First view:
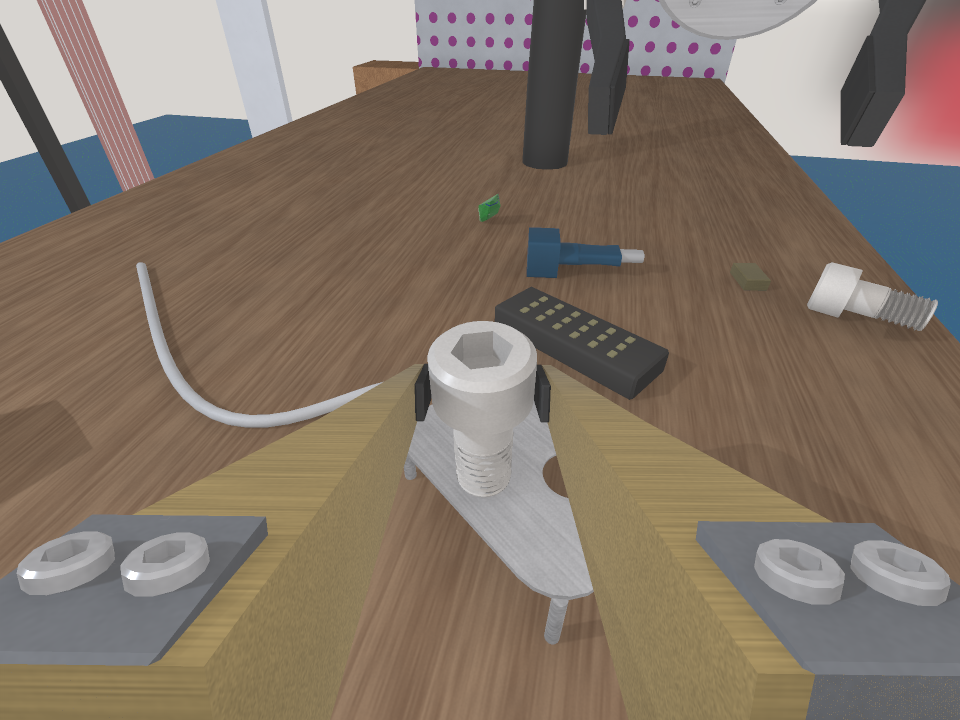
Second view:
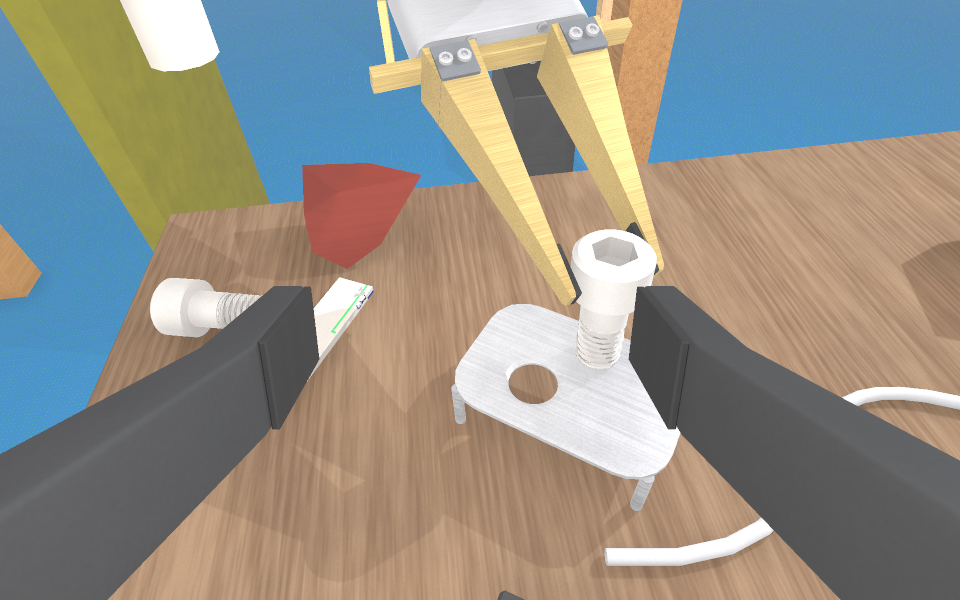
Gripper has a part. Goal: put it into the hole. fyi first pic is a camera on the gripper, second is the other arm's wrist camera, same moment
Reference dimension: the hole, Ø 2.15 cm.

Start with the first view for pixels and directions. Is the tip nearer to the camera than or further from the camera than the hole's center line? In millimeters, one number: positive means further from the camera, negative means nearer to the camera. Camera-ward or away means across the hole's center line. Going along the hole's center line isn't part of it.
-7
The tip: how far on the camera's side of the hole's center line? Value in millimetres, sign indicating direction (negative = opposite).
+7
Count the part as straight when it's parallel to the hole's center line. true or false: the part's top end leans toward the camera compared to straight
true
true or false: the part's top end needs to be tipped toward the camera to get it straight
false
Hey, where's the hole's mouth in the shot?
(572, 472)
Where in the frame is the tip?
(483, 475)
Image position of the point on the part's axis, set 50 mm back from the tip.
(482, 371)
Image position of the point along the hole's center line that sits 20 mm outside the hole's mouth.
(579, 434)
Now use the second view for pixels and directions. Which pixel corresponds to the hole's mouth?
(533, 381)
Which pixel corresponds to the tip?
(596, 353)
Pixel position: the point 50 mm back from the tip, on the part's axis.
(611, 268)
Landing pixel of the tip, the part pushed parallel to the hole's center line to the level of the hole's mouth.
(596, 354)
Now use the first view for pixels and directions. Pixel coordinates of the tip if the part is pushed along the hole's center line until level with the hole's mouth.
(483, 477)
